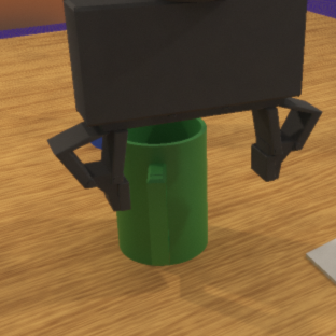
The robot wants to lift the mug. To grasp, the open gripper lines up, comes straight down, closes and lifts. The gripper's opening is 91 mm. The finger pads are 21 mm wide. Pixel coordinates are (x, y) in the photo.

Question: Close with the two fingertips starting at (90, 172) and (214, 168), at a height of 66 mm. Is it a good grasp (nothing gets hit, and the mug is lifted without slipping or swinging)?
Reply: Yes
